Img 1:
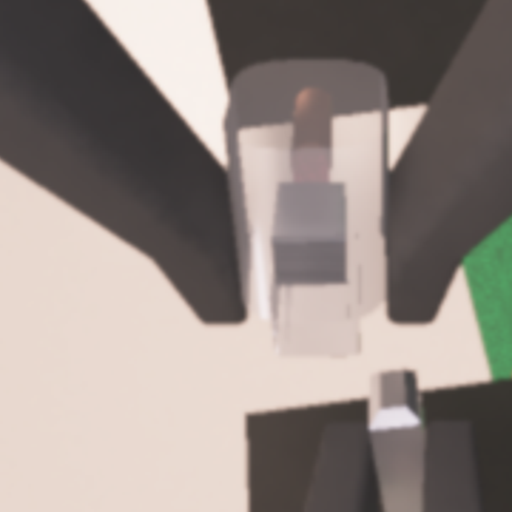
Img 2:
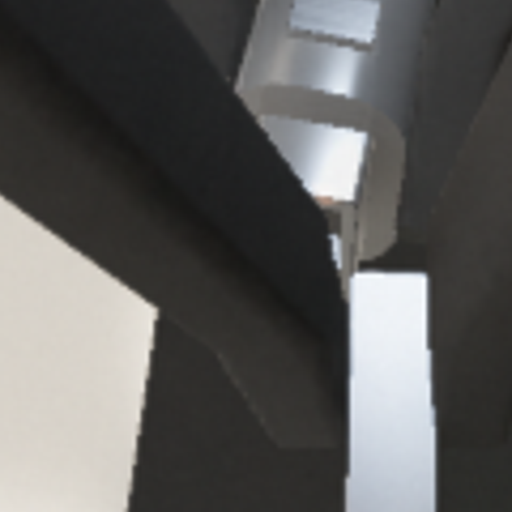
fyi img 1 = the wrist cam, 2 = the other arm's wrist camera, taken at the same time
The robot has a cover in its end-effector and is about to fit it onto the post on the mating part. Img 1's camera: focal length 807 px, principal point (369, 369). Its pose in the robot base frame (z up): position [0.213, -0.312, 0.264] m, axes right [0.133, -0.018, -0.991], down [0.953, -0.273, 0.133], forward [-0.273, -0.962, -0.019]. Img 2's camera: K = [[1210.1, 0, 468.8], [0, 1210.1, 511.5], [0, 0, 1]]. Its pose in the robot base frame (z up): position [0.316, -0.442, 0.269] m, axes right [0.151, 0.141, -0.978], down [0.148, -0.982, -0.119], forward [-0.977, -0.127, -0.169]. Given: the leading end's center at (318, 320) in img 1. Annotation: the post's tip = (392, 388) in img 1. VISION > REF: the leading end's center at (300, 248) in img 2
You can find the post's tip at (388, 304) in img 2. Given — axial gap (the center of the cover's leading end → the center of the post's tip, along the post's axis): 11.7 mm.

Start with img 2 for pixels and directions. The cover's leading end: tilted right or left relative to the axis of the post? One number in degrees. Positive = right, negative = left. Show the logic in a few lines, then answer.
Leading end at (300, 248)
30 mm back along its center line: (342, 64)
If it were straight, that would be at (308, 73)
The difference has a component of 34.1 px right
At about 7.82 px/mm, that's 34.1 / 7.82 = 4.4 mm
Its rear end leans asin(4.4 / 30) = 8° that way, so its leading end points left
=> -8

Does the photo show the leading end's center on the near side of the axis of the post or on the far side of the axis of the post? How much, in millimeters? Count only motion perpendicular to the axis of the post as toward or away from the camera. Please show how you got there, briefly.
Img 2: leading end at (300, 248), post at (388, 304)
Img 1: leading end at (318, 320), post at (392, 388)
Let g be the gap along the axis, d the offset away from img 2's camera, and s the offset to the right in img 2
s ≈ -10.1 mm
In img 2 it looks 6.3 mm out along the axis: 0.77 g - 0.64 d - 0.03 s = 6.3
In img 1 it looks 12.7 mm out along the axis: 0.8 g + 0.6 d - 0.05 s = 12.7
Solving: g = 11.7 mm, d = 4.7 mm
=> Far side, 4.7 mm

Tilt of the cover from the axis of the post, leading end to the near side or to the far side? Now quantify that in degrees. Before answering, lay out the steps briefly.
Leading end at (300, 248)
30 mm back along its center line: (342, 64)
If it were straight, that would be at (308, 73)
The difference has a component of 13.3 px to the near side
At about 6.33 px/mm, that's 13.3 / 6.33 = 2.1 mm
Its rear end leans asin(2.1 / 30) = 4° that way, so its leading end points to the far side
=> Far side, 4 degrees

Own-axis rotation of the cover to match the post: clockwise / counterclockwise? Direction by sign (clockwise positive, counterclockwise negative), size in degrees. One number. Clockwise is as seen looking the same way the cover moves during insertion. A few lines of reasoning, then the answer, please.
Across its leading end, its midline runs from (244, 238) to (354, 258)
Matched to the post, that would run from (245, 238) to (354, 257)
So it's rolled about 1° counterclockwise
=> +1
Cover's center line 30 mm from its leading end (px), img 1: (309, 141)
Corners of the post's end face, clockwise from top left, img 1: (379, 371), (403, 368), (405, 407), (379, 410)
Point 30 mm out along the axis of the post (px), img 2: (388, 113)
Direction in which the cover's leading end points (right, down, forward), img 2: [-0.12, 0.88, -0.45]
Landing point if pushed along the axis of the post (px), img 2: (295, 327)
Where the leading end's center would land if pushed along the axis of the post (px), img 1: (331, 378)

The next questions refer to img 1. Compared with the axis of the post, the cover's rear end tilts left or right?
Right

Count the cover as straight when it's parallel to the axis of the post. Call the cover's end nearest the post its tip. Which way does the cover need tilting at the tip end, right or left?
Right
